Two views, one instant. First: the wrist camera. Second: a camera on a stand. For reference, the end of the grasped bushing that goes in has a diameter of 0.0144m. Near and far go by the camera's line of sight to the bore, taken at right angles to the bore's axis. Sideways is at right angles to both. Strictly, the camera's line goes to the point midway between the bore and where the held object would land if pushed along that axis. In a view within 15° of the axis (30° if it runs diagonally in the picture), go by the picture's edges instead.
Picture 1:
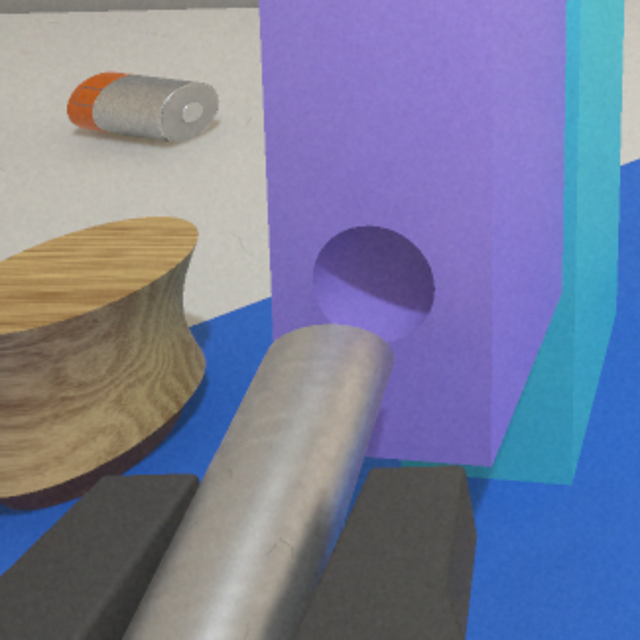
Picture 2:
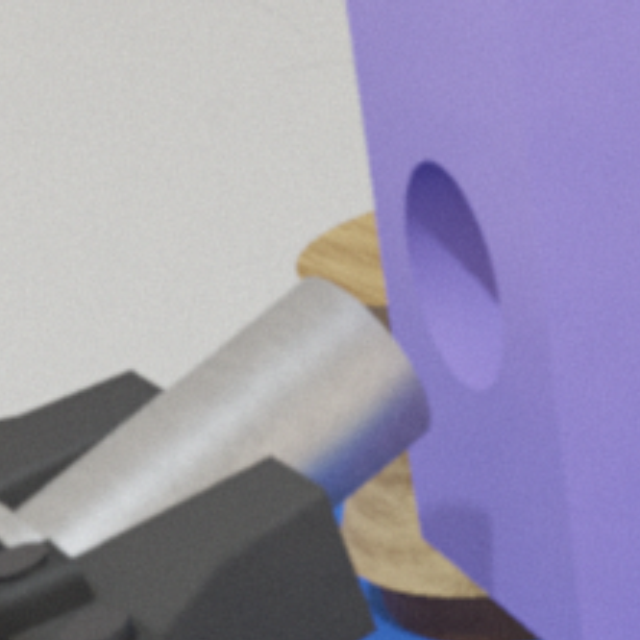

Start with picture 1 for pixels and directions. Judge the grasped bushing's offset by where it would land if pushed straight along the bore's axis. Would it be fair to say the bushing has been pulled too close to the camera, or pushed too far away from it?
pushed

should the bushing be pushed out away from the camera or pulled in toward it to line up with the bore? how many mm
pulled in toward the camera, 3.9 mm

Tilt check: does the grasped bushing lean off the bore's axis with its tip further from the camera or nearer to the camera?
Nearer
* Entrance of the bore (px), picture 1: [373, 284]
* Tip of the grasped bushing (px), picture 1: [331, 360]
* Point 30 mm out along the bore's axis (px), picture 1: [151, 536]
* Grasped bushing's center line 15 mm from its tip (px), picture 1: [265, 522]
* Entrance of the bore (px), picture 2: [452, 276]
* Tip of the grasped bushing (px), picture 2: [363, 357]
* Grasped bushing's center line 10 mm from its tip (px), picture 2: [262, 440]
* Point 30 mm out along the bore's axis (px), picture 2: [63, 382]
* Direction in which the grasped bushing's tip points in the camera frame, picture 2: [0.72, -0.64, 0.26]
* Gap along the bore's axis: 7.5 mm
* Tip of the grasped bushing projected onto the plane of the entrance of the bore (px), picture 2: [456, 331]
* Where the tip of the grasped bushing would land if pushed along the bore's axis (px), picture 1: [369, 314]
